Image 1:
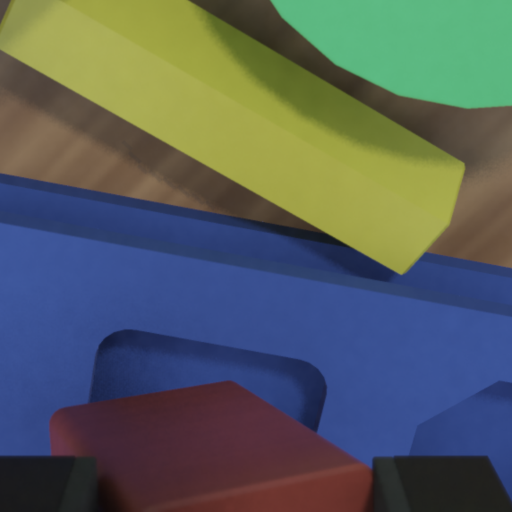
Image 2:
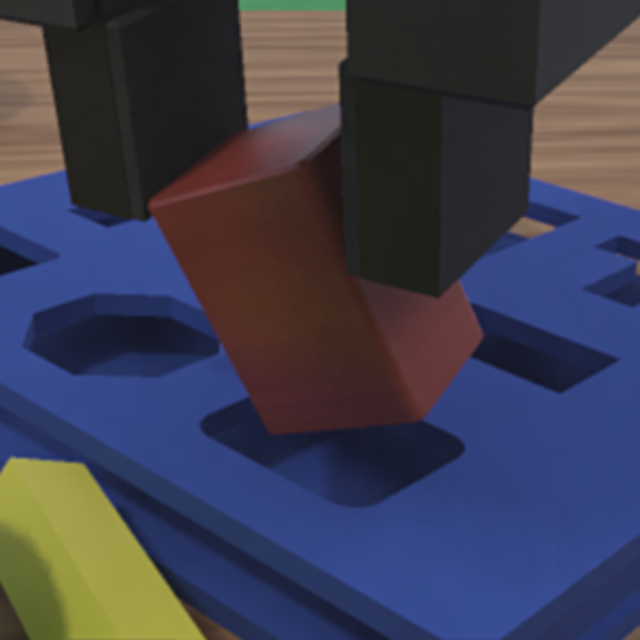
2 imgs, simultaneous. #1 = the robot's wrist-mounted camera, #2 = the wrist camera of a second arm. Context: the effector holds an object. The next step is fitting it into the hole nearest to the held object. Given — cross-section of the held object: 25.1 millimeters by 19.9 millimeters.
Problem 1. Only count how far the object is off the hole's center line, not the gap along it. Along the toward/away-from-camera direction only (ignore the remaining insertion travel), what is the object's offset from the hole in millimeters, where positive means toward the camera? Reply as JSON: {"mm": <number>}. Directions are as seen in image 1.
{"mm": -1.3}

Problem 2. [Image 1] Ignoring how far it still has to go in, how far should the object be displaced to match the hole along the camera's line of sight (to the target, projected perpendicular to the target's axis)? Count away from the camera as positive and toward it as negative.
-1.3 mm

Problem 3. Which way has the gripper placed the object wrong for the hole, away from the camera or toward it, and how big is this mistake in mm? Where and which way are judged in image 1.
Away from the camera, 1.3 mm.

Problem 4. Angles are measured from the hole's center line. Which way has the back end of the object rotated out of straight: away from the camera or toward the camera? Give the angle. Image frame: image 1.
Toward the camera, 17°

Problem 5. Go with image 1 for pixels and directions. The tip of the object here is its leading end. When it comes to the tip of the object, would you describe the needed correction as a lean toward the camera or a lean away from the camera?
Toward

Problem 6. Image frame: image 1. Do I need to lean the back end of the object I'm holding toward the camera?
No.

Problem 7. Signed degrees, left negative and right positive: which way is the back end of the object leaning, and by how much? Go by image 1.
+22°

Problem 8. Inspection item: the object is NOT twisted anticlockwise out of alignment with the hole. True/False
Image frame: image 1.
False

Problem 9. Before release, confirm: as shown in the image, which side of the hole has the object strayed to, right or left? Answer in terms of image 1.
Left

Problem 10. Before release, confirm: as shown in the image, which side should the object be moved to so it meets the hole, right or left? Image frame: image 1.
Right

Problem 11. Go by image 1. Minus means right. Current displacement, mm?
5.5 mm
